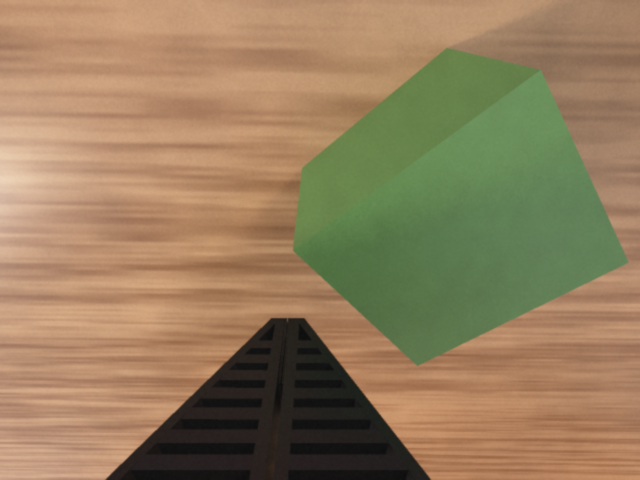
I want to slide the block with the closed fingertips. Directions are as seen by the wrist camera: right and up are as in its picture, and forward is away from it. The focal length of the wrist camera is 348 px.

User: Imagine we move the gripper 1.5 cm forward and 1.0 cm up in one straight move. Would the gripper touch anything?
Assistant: No

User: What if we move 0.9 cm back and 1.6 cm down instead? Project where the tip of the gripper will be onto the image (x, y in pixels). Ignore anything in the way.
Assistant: (285, 392)

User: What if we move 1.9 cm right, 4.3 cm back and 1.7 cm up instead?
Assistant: (356, 309)

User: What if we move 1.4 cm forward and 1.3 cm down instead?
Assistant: (292, 356)

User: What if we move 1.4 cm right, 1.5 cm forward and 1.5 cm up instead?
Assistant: (327, 285)
